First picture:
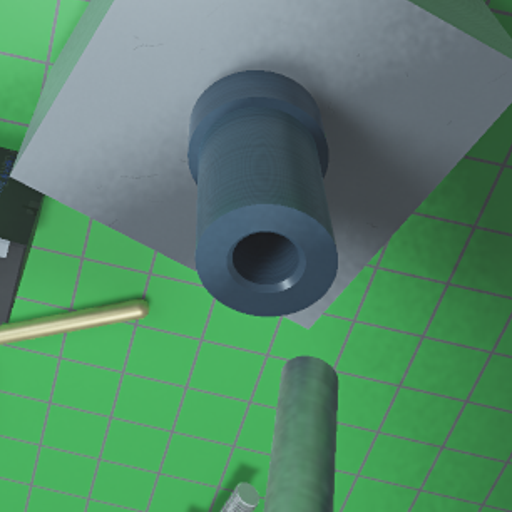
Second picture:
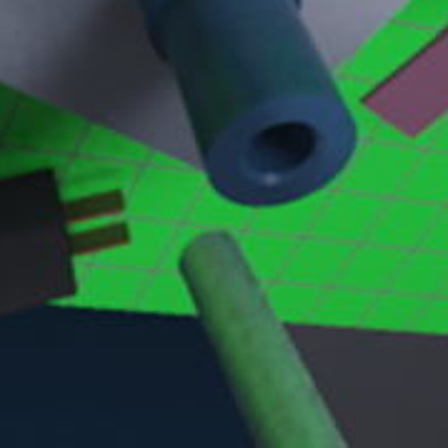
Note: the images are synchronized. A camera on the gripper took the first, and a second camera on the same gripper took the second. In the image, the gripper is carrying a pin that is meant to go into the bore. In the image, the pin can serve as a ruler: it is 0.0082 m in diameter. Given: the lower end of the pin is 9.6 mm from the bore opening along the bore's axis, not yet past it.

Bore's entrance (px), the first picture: (265, 262)
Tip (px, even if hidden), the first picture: (310, 373)
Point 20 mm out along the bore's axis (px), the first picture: (274, 362)
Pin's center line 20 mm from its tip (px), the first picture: (300, 484)
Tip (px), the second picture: (205, 250)
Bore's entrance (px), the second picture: (282, 153)
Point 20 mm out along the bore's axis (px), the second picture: (336, 281)
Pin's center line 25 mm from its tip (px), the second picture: (288, 421)
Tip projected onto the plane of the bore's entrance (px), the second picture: (187, 190)
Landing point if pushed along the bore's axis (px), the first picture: (303, 326)
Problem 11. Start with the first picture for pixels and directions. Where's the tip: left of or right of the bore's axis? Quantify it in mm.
Right, 5 mm
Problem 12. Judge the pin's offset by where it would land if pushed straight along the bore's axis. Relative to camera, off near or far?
Far
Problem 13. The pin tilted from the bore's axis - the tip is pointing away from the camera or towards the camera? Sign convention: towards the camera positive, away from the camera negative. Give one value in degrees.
-5.3
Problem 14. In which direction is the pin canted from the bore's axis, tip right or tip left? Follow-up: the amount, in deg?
Right, 8.4°
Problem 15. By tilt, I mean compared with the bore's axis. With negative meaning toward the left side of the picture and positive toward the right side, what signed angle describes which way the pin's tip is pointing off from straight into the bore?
+8.4°
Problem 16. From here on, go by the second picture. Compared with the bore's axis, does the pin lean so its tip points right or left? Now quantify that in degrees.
Left, 7.7°
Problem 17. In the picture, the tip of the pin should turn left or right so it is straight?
right
